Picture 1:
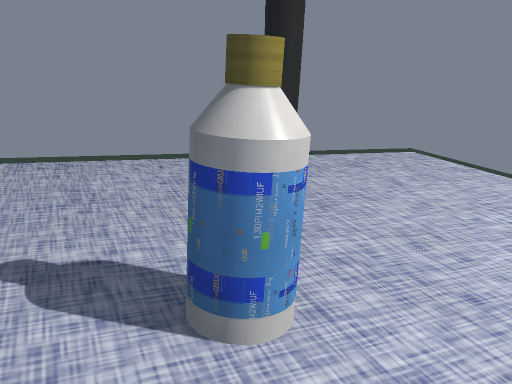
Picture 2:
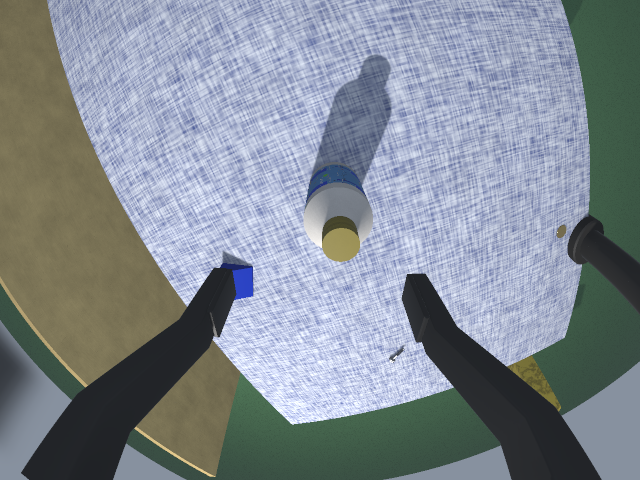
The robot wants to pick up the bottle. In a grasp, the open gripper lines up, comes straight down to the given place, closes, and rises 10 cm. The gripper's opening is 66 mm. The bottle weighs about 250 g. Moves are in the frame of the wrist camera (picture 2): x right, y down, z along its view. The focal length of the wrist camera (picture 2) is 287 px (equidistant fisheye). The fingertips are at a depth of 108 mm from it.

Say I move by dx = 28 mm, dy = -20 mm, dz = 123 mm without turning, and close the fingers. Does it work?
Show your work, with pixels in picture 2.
Open fingertips: [313, 235] and [393, 237]
Their height above the table: 127 mm
Way in: clear.
The fingers overlap it by 23 mm from their tips.
Width at the pads: 29 mm
Once gripped, the pads press on it head-on.
Weight: about 250 g
Center of mass: [336, 204], 4 mm horizontally from the middle of where it's gripped
The pads can hold that.
Answer: Yes

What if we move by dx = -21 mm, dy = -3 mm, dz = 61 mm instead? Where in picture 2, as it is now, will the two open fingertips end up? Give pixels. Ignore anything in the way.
[231, 262] and [339, 265]

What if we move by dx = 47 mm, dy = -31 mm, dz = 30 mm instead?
[348, 209] and [470, 215]
